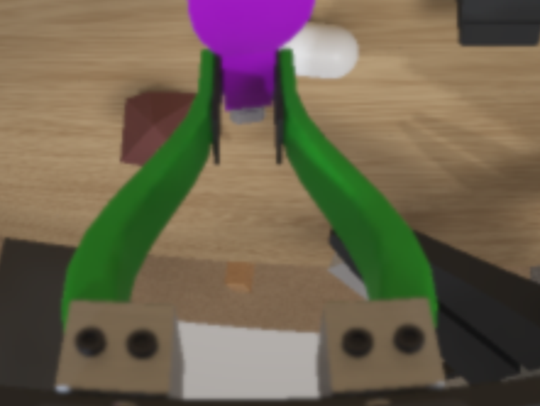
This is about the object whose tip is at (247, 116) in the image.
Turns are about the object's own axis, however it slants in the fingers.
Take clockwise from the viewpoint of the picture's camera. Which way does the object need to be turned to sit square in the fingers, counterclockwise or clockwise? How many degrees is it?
clockwise, 7.5°
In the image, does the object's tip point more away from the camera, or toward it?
away
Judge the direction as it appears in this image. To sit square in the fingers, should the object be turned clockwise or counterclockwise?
clockwise
